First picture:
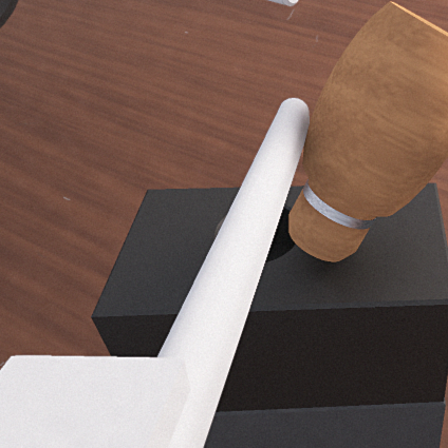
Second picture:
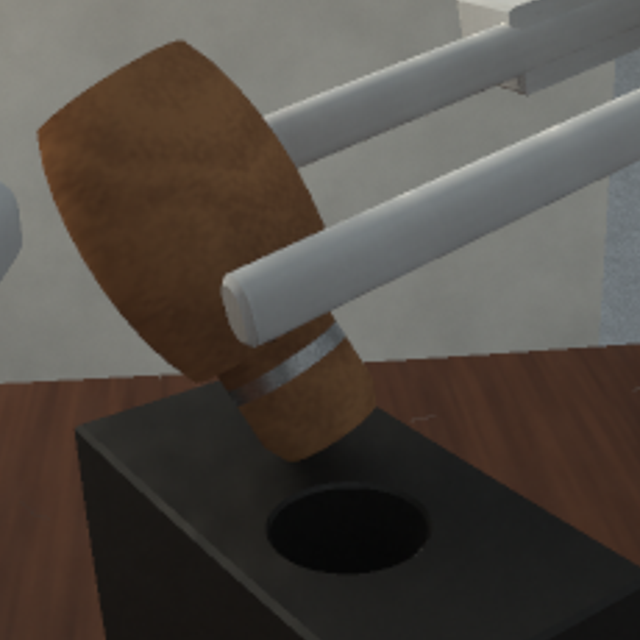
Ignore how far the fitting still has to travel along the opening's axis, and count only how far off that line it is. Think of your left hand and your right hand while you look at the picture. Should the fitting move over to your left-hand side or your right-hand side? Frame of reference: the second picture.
It should move over to the right-hand side.

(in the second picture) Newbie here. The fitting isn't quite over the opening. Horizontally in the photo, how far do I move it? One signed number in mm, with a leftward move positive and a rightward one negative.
-2 mm

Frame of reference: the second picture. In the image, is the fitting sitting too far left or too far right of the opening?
Left

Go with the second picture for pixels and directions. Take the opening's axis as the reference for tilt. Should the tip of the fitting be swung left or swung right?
It should be swung left.

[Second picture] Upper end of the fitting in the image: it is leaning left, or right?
left

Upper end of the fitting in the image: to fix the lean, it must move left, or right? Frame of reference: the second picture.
right

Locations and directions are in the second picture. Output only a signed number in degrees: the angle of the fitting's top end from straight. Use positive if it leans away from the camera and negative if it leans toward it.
16

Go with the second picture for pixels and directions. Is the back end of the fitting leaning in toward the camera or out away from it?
away

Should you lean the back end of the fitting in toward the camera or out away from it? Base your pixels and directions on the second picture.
toward

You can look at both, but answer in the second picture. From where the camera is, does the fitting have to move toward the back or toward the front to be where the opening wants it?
front

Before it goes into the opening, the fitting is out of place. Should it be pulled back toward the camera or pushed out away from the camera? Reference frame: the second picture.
Pulled back

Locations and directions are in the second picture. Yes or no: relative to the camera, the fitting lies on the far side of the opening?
Yes
